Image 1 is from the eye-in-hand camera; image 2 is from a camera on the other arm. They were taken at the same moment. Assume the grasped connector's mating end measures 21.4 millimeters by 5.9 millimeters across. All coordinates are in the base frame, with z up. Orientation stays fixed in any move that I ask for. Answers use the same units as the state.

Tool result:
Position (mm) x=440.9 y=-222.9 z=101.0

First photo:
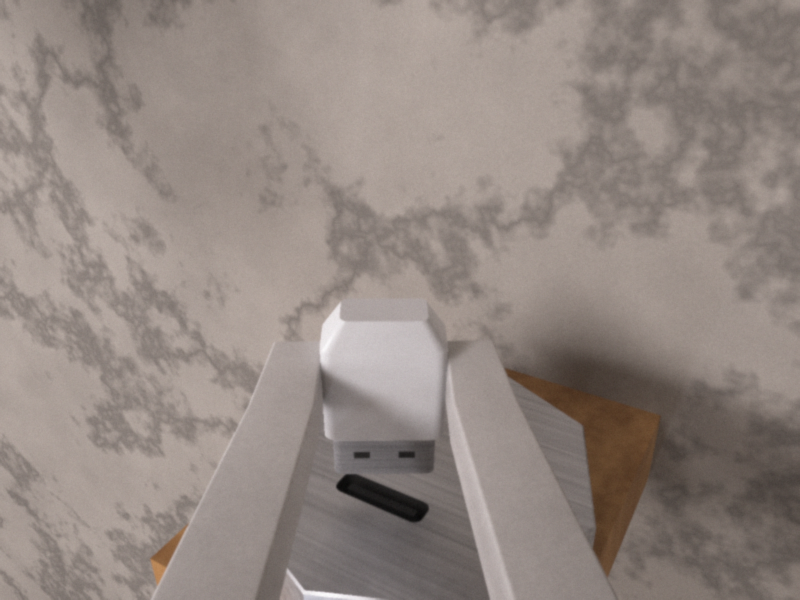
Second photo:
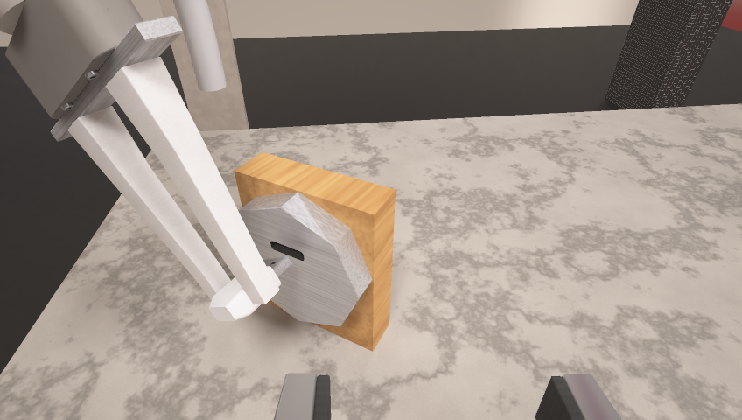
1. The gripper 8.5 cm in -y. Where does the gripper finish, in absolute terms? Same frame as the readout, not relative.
x=440.9 y=-307.9 z=101.0
